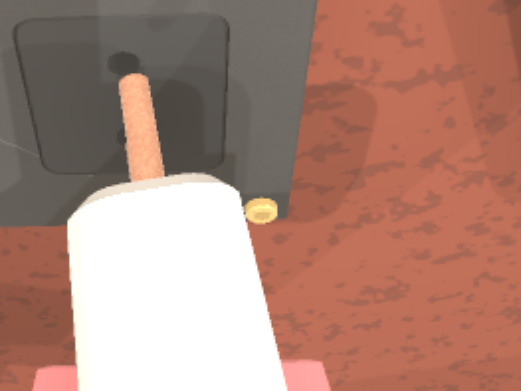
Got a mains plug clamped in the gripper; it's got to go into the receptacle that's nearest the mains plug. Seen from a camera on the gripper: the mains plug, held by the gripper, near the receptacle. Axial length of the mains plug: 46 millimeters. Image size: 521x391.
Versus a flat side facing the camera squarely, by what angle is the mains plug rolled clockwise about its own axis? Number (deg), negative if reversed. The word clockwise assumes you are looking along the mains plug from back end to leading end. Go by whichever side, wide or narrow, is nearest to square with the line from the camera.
+2
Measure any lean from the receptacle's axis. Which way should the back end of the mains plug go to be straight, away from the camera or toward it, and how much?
Toward the camera, 7 degrees.
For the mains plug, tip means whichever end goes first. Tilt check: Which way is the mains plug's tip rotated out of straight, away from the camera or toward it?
The tip is rotated 7° toward the camera.
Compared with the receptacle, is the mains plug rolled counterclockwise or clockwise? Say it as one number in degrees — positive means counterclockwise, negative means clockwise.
0
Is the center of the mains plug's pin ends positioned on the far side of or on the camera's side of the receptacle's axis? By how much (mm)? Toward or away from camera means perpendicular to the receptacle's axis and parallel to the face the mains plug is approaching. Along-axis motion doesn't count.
1.8 mm to the camera's side
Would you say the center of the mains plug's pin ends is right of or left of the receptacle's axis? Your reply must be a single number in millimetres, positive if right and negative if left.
+1.4
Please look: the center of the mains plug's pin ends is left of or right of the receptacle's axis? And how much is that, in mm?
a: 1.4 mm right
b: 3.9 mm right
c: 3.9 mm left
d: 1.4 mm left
a
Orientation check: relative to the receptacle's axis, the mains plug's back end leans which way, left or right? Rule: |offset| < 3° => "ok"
Right
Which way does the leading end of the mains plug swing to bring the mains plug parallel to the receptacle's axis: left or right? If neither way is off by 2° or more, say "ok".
Right
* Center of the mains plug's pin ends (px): (135, 111)
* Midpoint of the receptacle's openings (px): (127, 102)
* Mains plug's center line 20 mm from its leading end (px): (155, 240)
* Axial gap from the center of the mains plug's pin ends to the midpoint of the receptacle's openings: 3.2 mm
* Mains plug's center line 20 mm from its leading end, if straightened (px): (134, 233)
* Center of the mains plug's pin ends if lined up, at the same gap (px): (127, 118)
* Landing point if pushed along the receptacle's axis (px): (135, 95)
